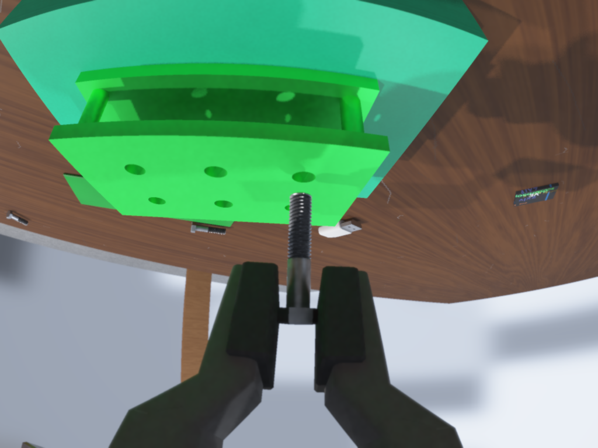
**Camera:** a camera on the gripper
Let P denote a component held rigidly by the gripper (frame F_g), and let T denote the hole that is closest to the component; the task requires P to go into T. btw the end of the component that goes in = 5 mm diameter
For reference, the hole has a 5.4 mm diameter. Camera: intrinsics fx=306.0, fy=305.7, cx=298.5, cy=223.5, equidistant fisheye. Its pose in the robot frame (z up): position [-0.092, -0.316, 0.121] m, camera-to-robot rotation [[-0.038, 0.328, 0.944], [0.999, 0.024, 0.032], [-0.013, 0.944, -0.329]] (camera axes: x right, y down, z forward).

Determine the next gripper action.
Tilt the component's back end 3 degrees closer to the camera, pivoting on its tip. Move the component 0.6 mm right and 0.5 mm farther from the camera. Then push it straight in.
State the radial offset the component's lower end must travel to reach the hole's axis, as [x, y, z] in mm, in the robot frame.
[0.5, 0.6, 0.0]
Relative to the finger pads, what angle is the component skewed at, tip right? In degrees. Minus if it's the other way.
-2
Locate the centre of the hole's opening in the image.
(303, 177)
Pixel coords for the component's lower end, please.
(300, 196)
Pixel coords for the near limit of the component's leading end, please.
(300, 191)
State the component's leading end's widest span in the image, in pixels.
22 px
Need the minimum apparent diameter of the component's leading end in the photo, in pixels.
8 px
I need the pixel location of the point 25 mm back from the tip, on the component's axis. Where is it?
(297, 313)
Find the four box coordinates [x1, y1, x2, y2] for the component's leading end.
[289, 191, 311, 200]
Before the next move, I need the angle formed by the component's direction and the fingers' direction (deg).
30 degrees
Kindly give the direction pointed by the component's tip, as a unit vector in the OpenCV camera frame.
[0.03, -0.96, 0.28]
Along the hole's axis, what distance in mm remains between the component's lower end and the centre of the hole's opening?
4.9 mm
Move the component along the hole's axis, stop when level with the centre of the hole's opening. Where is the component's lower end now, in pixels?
(301, 176)
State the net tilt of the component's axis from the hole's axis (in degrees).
3 degrees
